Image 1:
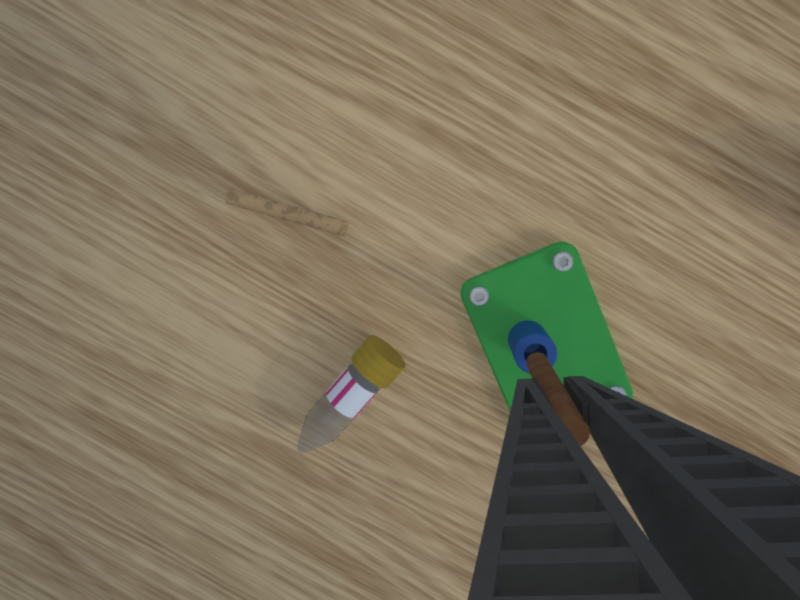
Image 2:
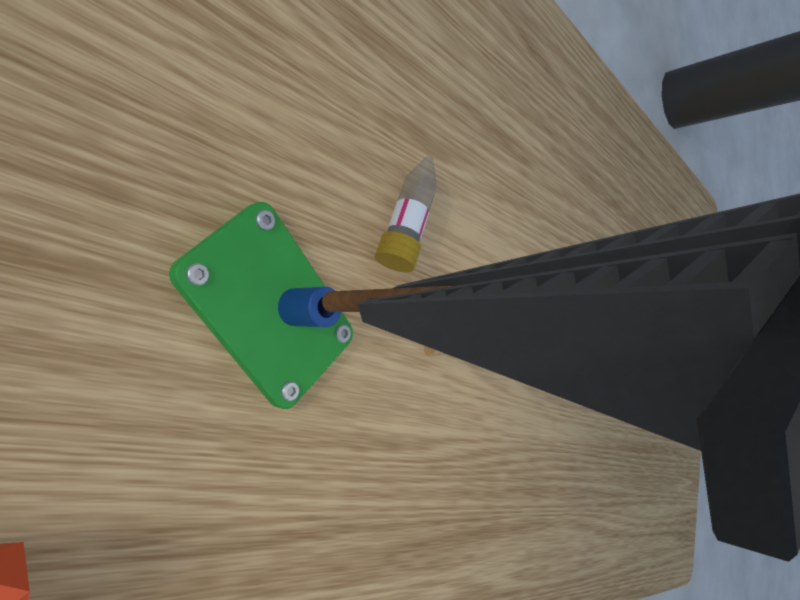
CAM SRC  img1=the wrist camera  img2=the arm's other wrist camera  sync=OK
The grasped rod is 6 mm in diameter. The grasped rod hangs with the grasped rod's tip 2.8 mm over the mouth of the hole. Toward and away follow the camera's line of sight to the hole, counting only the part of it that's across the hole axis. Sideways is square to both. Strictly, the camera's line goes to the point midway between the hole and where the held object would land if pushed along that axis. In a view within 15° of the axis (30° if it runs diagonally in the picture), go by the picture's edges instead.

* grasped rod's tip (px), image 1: (537, 363)
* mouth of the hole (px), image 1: (535, 354)
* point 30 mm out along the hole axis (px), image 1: (556, 392)
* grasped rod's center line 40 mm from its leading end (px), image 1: (568, 422)
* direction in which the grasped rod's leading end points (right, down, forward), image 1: [0.10, -0.19, 0.98]
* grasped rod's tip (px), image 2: (331, 301)
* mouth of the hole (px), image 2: (326, 306)
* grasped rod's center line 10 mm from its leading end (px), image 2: (352, 301)
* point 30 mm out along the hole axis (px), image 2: (397, 306)
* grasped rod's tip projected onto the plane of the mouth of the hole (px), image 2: (325, 301)
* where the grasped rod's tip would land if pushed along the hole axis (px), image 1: (535, 360)
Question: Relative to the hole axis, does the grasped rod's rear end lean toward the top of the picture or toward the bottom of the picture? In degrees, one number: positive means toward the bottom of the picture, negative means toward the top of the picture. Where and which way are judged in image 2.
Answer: 0.0
